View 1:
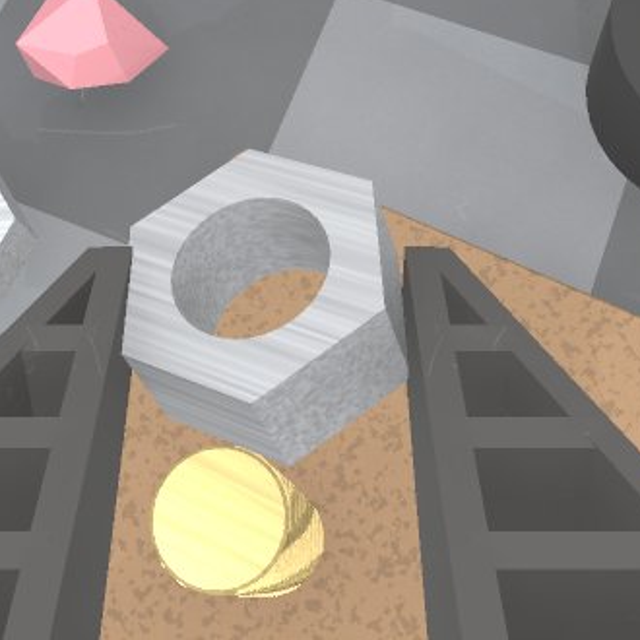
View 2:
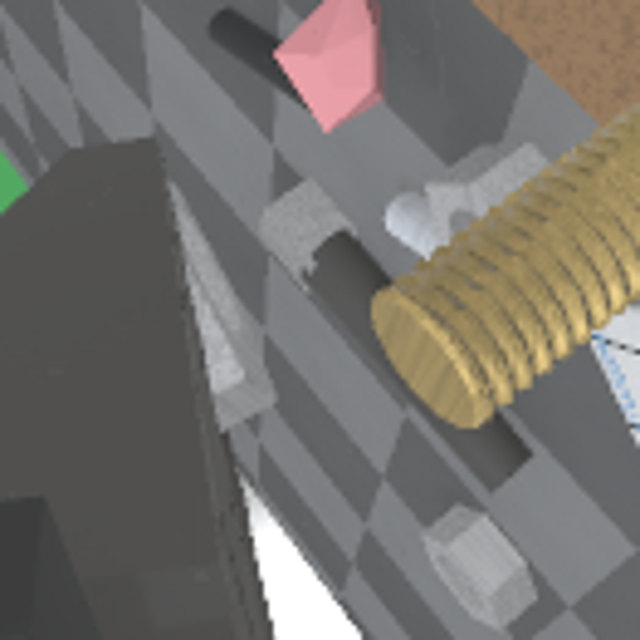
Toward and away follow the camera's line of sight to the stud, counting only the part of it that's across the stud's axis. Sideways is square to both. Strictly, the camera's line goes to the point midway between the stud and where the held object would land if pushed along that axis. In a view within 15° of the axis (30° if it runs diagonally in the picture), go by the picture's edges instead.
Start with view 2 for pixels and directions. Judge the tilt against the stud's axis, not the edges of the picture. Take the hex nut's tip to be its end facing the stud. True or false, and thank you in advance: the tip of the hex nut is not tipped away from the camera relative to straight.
True
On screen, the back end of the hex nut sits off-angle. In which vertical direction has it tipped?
Up
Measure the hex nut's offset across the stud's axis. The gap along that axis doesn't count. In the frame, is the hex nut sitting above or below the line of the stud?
Above
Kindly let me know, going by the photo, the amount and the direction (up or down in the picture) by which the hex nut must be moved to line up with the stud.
Down, 19 mm
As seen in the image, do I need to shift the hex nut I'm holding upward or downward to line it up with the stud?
downward
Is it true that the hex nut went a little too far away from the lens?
Yes
